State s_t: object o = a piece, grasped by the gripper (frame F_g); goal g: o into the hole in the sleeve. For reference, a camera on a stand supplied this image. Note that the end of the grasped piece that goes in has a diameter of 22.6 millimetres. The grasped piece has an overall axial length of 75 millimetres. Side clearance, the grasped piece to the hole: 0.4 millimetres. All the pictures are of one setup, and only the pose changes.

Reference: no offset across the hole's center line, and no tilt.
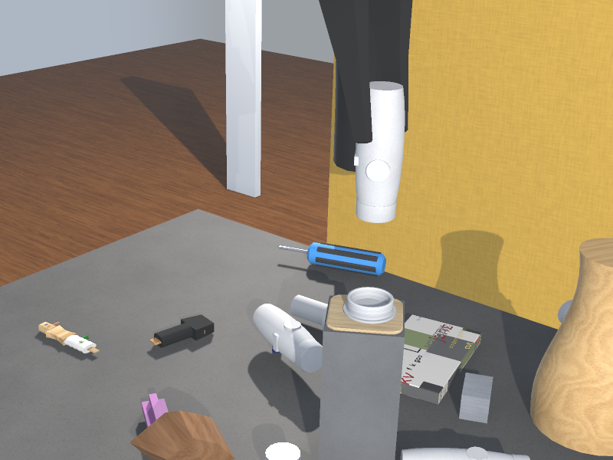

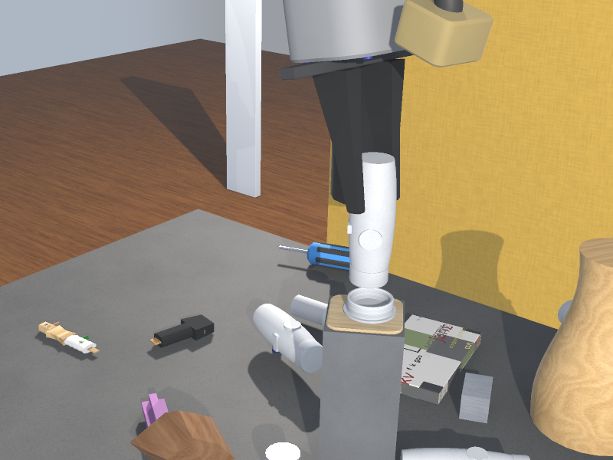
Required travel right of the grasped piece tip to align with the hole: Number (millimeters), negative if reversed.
1.8

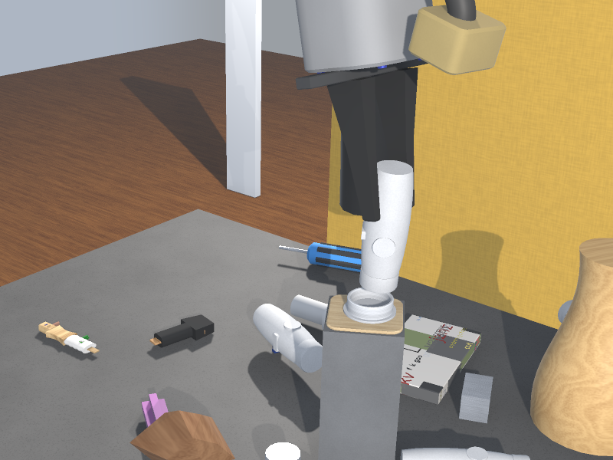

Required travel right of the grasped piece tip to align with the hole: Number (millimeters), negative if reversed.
-3.9

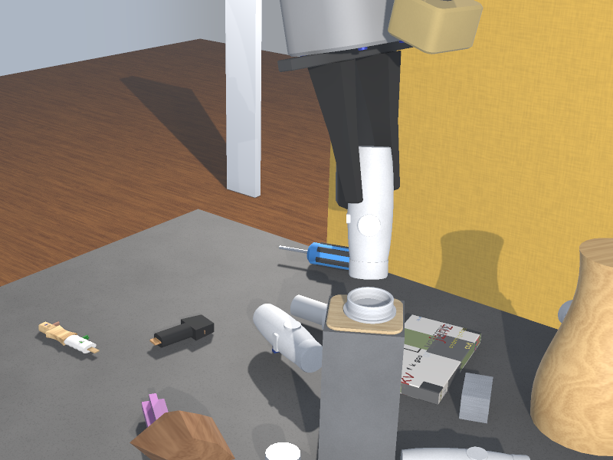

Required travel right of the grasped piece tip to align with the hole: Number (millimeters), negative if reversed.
2.1

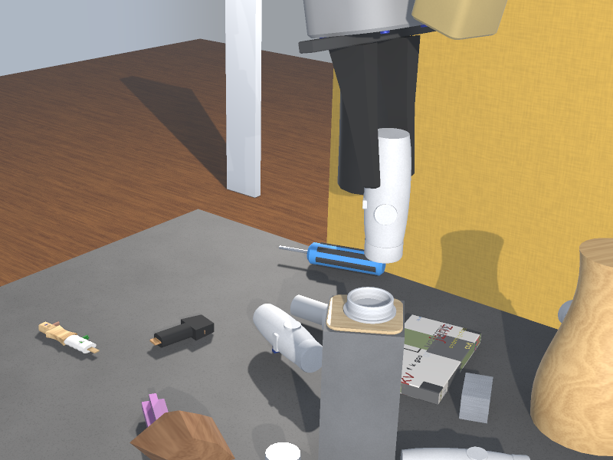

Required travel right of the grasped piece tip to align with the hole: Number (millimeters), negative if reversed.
-5.9

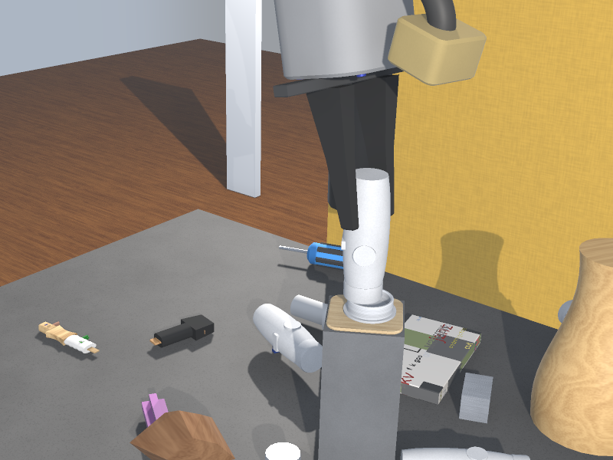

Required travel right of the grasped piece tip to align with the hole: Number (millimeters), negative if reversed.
4.7

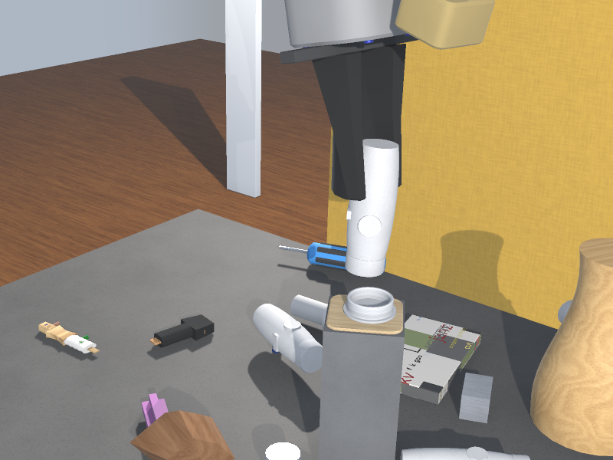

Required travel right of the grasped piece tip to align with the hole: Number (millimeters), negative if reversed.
4.6

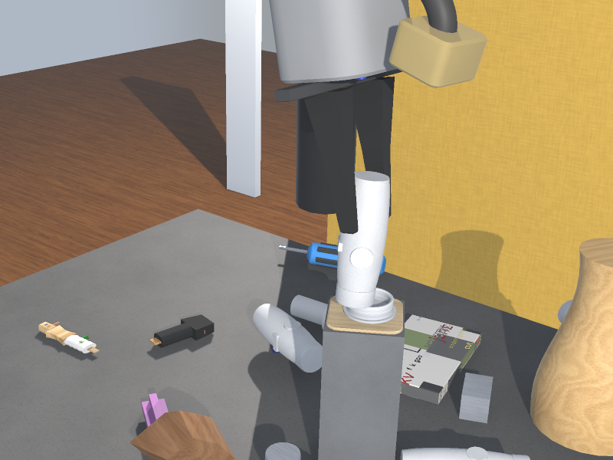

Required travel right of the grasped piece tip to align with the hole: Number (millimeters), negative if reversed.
9.2
